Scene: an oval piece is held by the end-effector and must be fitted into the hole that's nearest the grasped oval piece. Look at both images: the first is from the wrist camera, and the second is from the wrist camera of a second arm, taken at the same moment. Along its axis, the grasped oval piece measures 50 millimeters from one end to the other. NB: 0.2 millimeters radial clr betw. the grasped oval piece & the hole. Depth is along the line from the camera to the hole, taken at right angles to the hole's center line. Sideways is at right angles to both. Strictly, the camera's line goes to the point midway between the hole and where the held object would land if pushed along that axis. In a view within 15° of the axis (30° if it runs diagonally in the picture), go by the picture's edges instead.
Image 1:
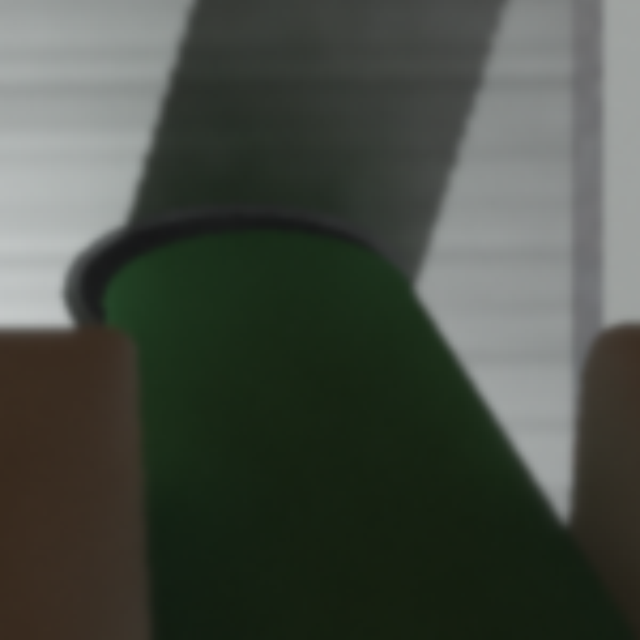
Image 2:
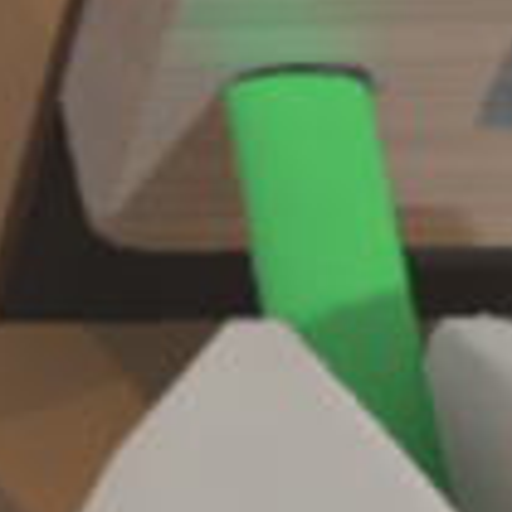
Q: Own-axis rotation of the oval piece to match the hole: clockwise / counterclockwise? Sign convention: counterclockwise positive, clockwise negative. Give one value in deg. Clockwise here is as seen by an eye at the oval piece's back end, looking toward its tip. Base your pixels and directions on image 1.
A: 0
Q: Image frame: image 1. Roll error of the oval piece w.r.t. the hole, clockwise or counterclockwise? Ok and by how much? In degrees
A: 0°
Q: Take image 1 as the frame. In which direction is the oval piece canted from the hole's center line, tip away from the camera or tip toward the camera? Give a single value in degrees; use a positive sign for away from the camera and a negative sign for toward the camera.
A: 6
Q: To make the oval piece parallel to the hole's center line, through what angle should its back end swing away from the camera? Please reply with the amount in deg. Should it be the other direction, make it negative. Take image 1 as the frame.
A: 6
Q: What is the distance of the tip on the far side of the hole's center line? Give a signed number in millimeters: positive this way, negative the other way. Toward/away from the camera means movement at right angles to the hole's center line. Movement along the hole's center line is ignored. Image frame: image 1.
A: 0.3
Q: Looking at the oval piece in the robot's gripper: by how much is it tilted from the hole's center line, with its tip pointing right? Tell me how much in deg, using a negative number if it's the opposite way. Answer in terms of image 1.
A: -2
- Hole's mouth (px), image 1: (238, 290)
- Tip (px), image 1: (259, 298)
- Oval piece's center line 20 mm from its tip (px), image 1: (320, 461)
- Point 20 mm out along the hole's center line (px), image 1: (280, 530)
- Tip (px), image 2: (293, 91)
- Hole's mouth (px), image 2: (301, 88)
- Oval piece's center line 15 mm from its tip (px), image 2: (325, 248)
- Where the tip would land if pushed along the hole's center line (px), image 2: (292, 87)
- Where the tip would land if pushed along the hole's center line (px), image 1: (258, 294)
